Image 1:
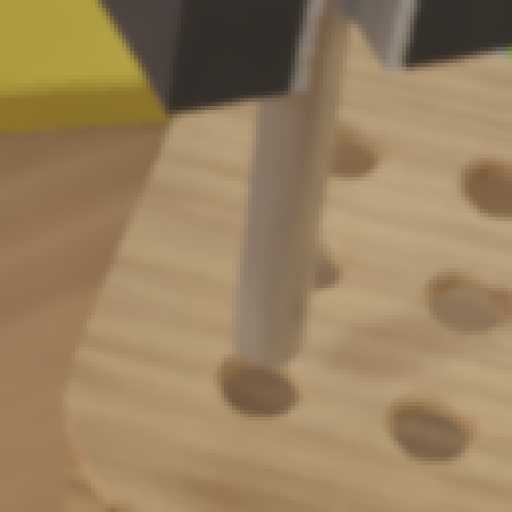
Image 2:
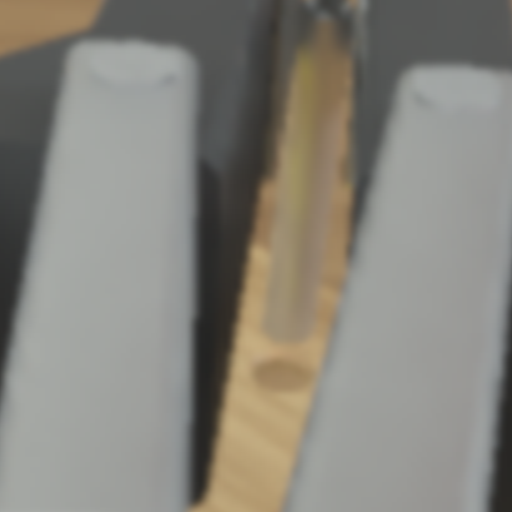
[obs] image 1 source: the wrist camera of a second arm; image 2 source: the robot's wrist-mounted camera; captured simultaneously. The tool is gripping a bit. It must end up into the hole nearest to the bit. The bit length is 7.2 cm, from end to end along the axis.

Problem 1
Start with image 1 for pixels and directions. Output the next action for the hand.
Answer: It's lined up and straight, so slide it straight in.

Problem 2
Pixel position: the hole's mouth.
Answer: [262, 382]

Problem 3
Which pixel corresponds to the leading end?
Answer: [266, 344]

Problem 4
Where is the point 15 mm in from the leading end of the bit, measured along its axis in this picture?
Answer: [288, 180]

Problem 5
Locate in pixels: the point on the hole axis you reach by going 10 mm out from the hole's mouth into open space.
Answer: [275, 280]

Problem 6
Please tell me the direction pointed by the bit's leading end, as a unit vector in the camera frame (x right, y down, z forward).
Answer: [-0.06, 0.63, 0.77]

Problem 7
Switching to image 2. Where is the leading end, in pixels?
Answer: [287, 332]

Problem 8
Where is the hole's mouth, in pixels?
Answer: [280, 371]

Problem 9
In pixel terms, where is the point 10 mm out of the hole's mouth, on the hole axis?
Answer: [292, 277]

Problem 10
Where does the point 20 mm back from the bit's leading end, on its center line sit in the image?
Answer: [312, 135]

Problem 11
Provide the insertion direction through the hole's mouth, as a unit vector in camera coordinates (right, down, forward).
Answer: [-0.11, 0.90, 0.42]

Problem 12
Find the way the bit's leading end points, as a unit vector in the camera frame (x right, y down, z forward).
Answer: [-0.11, 0.90, 0.42]

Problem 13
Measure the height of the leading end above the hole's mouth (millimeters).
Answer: 4.1 mm

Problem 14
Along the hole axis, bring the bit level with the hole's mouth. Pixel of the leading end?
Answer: [282, 370]

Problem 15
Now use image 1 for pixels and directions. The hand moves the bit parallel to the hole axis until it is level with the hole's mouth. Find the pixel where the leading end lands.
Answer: [261, 385]

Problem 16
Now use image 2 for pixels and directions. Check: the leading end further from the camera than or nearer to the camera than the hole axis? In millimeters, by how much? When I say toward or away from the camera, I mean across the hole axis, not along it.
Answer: Further, 0.2 mm
